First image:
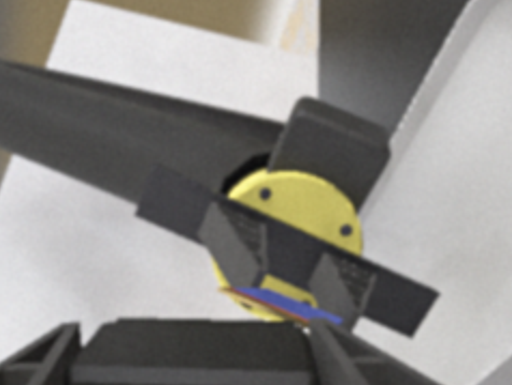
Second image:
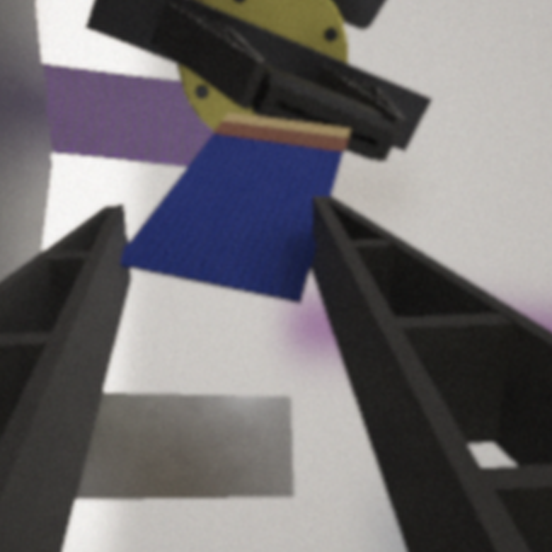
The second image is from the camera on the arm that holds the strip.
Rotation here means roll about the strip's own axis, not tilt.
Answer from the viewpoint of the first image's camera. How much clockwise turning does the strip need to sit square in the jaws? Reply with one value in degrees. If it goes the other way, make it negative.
3
